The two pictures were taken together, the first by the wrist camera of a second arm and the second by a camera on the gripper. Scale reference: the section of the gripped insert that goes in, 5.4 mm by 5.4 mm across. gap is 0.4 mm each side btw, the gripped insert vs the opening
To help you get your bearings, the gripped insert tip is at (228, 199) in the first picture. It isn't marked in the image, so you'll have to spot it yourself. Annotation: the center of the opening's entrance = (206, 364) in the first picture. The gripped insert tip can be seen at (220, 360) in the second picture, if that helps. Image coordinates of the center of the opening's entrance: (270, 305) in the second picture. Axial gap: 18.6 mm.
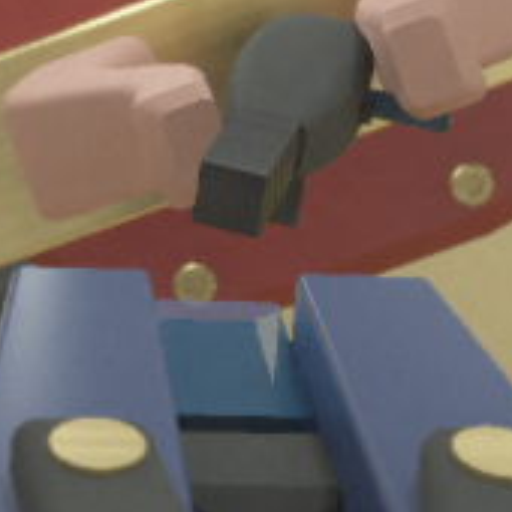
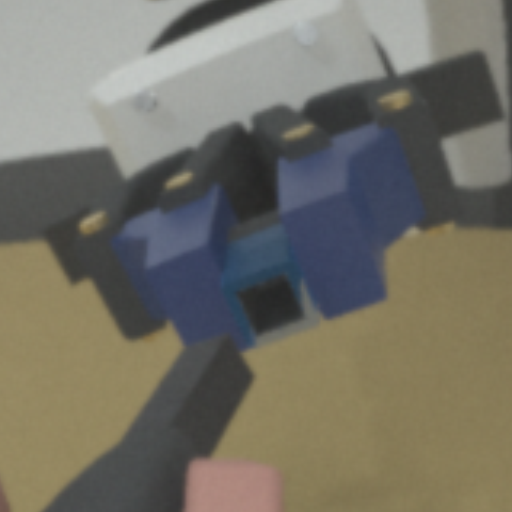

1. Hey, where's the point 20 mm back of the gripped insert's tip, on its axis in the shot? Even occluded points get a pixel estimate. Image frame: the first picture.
(280, 121)
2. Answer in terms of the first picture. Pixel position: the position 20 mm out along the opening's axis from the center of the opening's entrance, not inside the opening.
(175, 240)
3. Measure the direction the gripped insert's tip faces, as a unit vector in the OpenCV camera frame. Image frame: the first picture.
[-0.31, 0.20, -0.93]
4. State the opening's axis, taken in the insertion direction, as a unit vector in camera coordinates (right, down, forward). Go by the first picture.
[0.04, 0.25, -0.97]
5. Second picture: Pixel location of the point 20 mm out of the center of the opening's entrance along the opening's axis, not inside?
(272, 388)
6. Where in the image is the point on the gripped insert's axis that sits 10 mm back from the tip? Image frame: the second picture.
(180, 425)
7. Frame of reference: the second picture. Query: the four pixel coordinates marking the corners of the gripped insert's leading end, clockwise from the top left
(185, 345), (229, 331), (256, 375), (212, 387)
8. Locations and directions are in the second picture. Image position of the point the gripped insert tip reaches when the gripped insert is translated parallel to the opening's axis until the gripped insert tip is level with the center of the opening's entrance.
(228, 287)
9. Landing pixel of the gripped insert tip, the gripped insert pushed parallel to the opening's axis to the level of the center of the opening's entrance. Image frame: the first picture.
(265, 309)
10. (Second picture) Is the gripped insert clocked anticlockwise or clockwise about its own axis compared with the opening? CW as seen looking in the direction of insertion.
anticlockwise
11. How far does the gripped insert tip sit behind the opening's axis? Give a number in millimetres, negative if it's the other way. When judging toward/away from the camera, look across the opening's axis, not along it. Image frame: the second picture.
-2.1
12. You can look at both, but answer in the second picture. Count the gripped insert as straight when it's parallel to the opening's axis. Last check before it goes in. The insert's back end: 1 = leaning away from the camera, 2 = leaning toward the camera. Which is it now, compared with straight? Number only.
1
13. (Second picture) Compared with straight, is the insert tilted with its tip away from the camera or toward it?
It's tilted with its tip toward the camera.
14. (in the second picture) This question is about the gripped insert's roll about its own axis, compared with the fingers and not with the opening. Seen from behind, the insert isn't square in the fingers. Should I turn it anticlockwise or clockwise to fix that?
clockwise
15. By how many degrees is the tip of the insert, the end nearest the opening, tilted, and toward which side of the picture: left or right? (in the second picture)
18° to the right
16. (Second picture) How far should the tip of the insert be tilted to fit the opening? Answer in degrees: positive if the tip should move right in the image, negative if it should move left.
-18°
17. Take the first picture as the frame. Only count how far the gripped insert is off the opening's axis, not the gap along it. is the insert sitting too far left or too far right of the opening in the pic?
too far right
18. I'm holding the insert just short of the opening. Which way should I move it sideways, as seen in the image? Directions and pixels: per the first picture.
Left.
